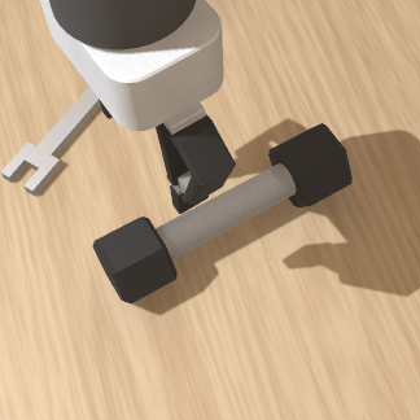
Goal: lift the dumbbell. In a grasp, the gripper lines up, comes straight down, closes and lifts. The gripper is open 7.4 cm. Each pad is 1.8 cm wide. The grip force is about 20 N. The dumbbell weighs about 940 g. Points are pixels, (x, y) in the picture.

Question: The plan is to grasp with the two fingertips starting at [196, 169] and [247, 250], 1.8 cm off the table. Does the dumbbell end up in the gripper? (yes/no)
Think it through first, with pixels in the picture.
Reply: Way in: clear.
The fingers overlap it by 1.7 cm from their tips.
Width at the pads: 2.3 cm
Once gripped, the pads press on it head-on.
Weight: about 940 g
Center of mass: [224, 211], 0.1 cm horizontally from the middle of where it's gripped
The pads can hold that.
Answer: yes
